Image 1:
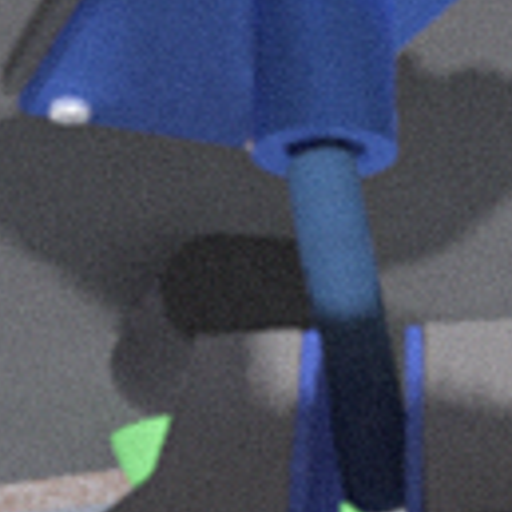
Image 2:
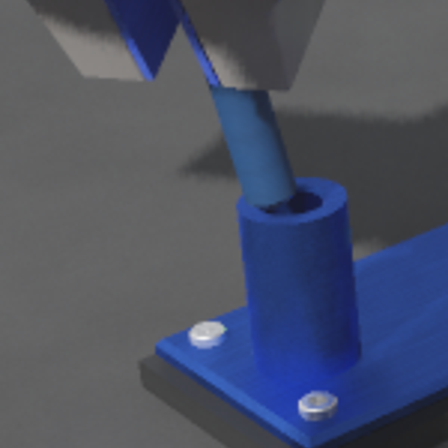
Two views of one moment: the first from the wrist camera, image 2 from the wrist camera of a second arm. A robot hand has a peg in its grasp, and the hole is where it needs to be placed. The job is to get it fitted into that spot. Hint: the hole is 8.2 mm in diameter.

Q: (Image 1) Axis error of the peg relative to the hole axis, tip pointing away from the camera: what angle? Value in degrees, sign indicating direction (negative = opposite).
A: 6

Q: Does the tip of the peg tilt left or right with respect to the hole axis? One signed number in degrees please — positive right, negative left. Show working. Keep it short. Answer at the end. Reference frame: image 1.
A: Tip at (318, 156)
30 mm back along its center line: (374, 451)
If it were straight, that would be at (324, 464)
The difference has a component of 50.2 px right
At about 11.18 px/mm, that's 50.2 / 11.18 = 4.5 mm
Its tail end leans asin(4.5 / 30) = 9° that way, so its tip points left
Answer: -9

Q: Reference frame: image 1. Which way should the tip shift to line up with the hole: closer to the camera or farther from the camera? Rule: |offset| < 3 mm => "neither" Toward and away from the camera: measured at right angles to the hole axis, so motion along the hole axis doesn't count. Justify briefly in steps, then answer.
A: Image 1: tip at (318, 156), hole at (324, 154)
Image 2: tip at (273, 201), hole at (291, 200)
Let g be the gap along the axis, d the offset away from image 1's camera, and s the offset to the right in image 1
s ≈ -0.6 mm
In image 1 it looks 0.1 mm out along the axis: 0.93 g + 0.37 d = 0.1
In image 2 it looks -2.3 mm across the axis (right is positive): 0.55 d - 0.84 s = -2.3
Solving: g = 2.1 mm, d = -5.1 mm
Answer: farther
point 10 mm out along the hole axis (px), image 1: (326, 248)
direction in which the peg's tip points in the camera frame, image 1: [-0.20, -0.91, 0.36]
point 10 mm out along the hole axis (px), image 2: (284, 129)
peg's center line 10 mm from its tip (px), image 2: (252, 132)
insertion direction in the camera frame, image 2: [0.07, 0.93, 0.35]
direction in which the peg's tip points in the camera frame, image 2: [0.25, 0.90, 0.36]
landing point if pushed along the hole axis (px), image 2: (275, 216)
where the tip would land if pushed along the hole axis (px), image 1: (318, 134)
